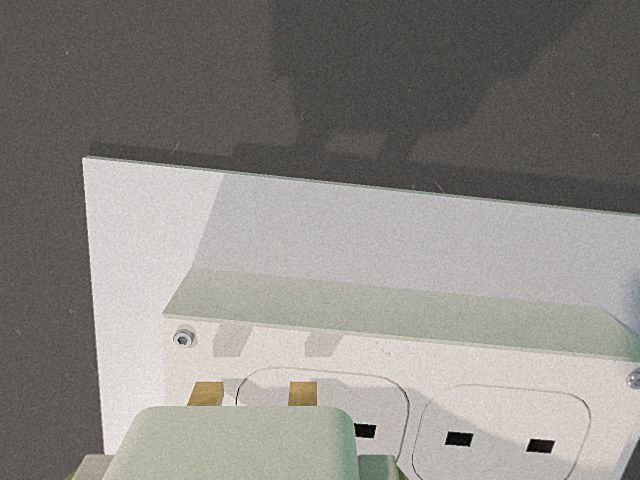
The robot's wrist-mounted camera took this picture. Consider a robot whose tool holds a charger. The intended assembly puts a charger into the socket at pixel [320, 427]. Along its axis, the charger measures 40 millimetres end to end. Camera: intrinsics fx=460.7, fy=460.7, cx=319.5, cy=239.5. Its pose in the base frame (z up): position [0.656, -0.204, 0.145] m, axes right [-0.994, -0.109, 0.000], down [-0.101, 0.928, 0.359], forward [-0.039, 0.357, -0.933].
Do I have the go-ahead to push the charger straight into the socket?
Not yet. Turn the charger 6° clockwise, as seen from its rear end. Shift the charger 16.4 mm right and 15.6 mm to the far side. Then push it straight in.
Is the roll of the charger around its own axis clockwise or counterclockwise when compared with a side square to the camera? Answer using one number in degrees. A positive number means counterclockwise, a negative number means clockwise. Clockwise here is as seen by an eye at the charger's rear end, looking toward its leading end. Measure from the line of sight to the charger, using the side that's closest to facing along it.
+12
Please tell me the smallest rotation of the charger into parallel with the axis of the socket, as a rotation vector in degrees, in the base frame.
[0, 0, 0]
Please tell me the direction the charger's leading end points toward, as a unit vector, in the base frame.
[0.00, 0.00, -1.00]
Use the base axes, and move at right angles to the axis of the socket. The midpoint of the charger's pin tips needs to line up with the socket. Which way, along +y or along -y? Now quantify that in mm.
+y, 15.3 mm
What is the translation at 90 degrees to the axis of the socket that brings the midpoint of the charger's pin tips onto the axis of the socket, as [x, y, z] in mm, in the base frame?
[-16.7, 15.3, 0.0]
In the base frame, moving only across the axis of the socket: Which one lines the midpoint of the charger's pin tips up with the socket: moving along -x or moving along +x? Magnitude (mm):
-x, 16.7 mm
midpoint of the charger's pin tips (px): (257, 386)
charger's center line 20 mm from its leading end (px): (244, 453)
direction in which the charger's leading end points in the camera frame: [0.00, -0.36, 0.93]
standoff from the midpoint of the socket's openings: 5.2 mm
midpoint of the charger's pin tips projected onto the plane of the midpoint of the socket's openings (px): (259, 373)
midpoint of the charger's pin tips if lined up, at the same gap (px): (320, 442)
